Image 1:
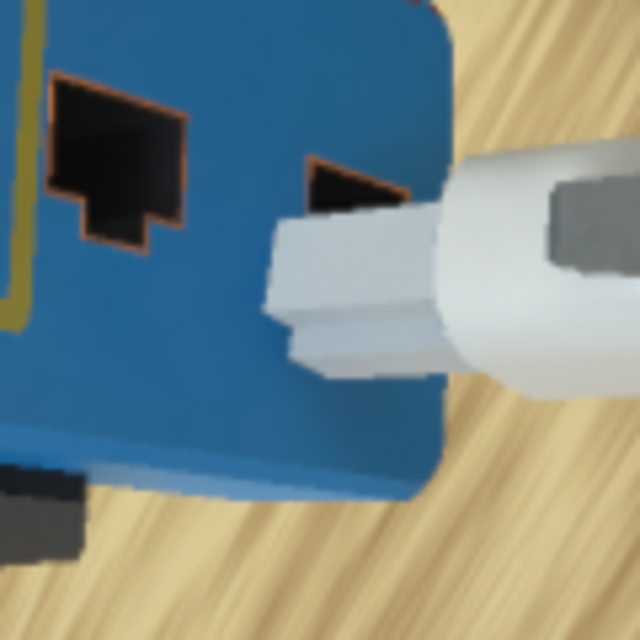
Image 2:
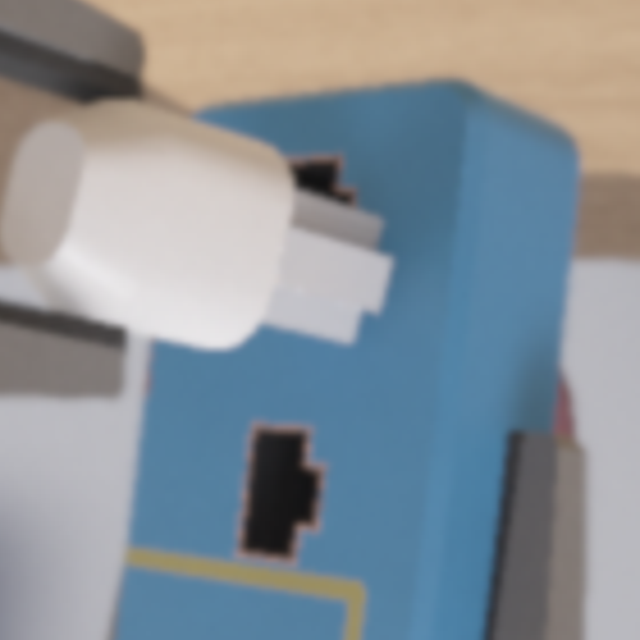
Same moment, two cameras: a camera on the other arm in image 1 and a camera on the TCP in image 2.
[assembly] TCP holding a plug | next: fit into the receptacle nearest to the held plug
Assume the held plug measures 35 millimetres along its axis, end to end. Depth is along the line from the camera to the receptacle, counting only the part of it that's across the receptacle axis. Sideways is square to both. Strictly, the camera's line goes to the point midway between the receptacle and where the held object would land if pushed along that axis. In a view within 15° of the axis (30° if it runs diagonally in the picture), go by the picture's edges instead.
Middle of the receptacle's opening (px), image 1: [359, 225]
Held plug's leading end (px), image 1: [317, 294]
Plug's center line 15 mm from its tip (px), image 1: [502, 278]
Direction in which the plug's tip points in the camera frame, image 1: [-0.75, -0.04, 0.66]
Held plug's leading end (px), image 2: [342, 276]
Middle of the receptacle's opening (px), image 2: [305, 222]
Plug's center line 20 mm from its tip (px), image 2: [185, 232]
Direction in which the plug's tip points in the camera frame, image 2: [0.72, 0.03, 0.70]
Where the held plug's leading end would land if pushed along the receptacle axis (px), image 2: [346, 277]
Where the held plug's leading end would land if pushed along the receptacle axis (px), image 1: [311, 294]

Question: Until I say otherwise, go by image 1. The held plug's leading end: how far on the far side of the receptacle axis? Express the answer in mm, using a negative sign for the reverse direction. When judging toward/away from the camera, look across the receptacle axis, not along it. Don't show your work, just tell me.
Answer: -7

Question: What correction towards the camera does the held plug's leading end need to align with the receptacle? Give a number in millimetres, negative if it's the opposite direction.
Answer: -7

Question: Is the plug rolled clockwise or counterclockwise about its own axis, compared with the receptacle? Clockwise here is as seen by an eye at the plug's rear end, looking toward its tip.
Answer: Clockwise

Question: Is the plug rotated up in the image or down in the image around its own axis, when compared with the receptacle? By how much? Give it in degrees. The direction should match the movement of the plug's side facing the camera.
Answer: 9.7° up

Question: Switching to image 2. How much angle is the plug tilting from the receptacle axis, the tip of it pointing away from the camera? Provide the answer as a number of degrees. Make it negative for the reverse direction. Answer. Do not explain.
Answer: -0.1

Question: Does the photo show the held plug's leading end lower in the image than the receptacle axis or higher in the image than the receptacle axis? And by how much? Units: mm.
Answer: 4 mm lower

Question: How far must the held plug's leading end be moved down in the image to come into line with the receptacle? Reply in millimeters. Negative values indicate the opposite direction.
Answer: -4
